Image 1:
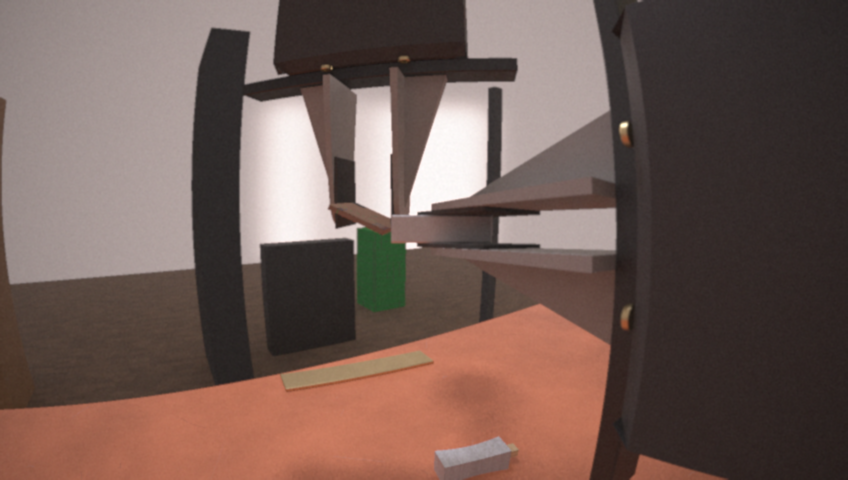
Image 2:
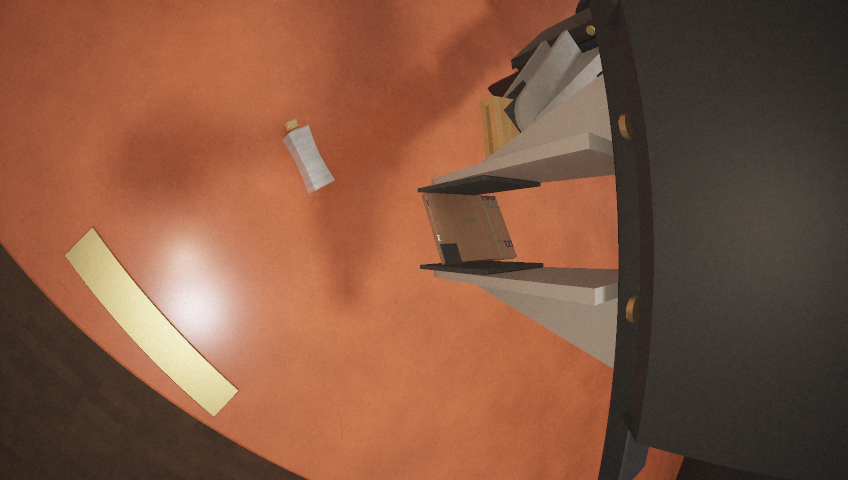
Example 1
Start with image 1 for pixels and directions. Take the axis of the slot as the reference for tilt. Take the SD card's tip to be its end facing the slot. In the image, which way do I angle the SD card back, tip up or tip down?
Tip up
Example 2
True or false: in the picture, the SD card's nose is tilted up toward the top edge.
False
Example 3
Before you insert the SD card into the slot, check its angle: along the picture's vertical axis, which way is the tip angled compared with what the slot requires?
Down
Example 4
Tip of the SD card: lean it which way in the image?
Right
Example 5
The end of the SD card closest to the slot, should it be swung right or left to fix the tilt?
It should be swung right.
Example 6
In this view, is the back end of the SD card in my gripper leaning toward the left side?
No
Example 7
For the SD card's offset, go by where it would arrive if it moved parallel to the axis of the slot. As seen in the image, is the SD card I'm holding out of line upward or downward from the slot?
upward
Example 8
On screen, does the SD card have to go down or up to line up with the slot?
Down
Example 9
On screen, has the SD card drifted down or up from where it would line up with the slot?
Up
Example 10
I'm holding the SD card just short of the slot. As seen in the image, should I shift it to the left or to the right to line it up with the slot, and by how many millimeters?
To the right, 33.7 mm
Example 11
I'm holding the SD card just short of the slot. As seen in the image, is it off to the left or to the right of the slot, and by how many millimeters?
To the left, 33.7 mm
